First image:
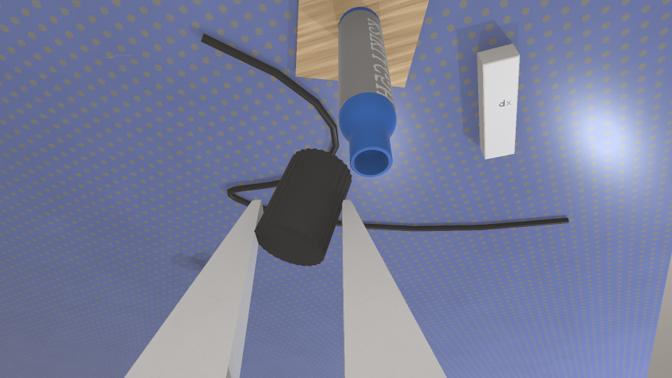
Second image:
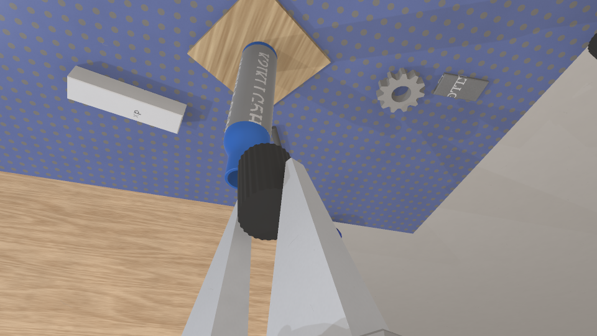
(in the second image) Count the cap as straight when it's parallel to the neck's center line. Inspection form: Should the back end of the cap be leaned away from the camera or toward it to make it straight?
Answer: The back end should be leaned 16° away from the camera.

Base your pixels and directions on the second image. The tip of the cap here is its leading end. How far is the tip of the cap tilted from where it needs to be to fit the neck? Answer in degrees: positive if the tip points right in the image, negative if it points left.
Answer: -6°

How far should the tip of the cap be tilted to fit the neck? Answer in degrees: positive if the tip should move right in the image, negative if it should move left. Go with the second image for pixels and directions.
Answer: +6°

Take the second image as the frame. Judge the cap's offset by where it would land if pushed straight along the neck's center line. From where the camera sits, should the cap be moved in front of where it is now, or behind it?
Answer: behind

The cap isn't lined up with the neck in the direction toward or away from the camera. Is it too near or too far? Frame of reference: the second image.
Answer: Too near

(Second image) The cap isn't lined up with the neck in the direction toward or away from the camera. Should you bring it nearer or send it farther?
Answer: Farther

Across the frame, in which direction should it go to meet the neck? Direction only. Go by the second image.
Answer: left

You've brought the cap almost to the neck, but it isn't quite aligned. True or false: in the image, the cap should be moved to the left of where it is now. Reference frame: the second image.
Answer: True

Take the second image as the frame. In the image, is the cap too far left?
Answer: No
